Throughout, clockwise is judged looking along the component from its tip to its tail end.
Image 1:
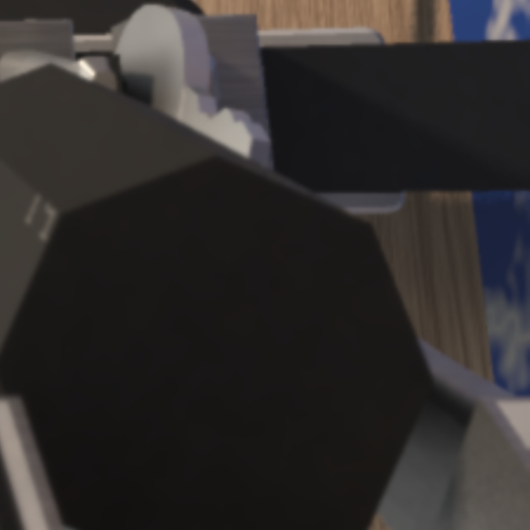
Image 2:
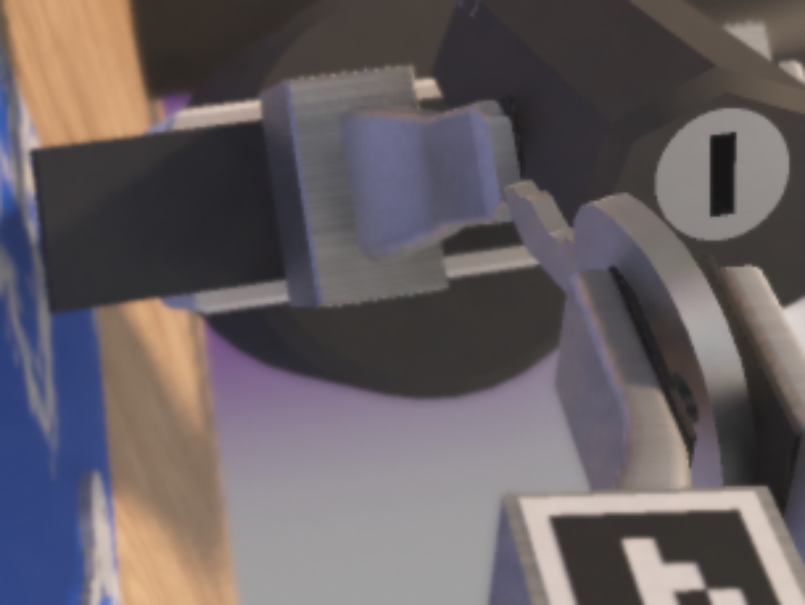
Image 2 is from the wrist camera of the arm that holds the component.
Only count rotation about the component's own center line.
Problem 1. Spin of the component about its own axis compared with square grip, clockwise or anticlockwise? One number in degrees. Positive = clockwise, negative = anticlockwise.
14
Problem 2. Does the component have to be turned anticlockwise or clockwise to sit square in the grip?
anticlockwise
